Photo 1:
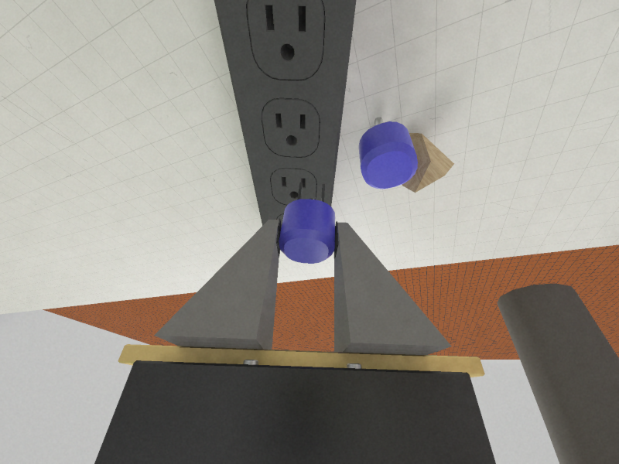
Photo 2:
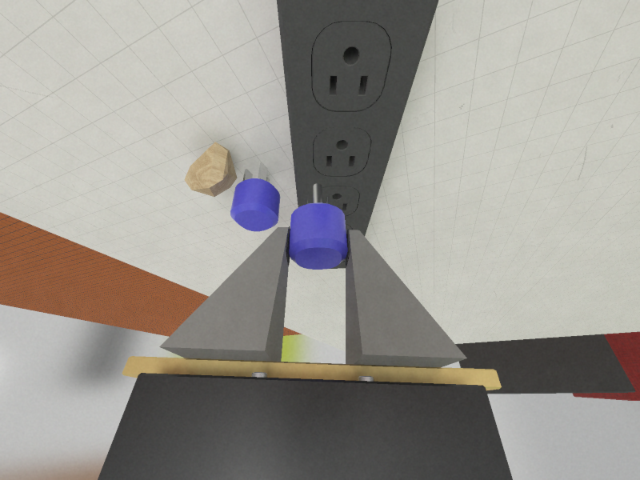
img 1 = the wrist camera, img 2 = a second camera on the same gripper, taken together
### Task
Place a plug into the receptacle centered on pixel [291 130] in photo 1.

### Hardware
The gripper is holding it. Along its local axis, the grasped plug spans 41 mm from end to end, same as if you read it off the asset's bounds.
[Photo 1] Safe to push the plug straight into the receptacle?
No. Move the plug 17.0 mm to the left and 26.7 mm toward the viewer. Then push it straight in.
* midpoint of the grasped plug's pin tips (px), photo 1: (311, 193)
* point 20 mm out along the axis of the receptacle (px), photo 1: (286, 152)
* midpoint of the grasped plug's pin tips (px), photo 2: (317, 193)
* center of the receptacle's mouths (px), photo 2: (336, 202)
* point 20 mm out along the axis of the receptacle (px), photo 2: (337, 226)
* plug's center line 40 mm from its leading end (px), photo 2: (318, 258)
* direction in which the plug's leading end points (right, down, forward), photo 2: [-0.02, -0.85, 0.52]
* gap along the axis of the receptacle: 17.0 mm
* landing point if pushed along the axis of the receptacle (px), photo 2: (317, 171)
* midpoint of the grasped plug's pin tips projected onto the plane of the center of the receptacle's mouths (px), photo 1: (313, 175)

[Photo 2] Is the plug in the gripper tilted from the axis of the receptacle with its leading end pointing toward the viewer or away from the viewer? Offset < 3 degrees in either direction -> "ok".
ok
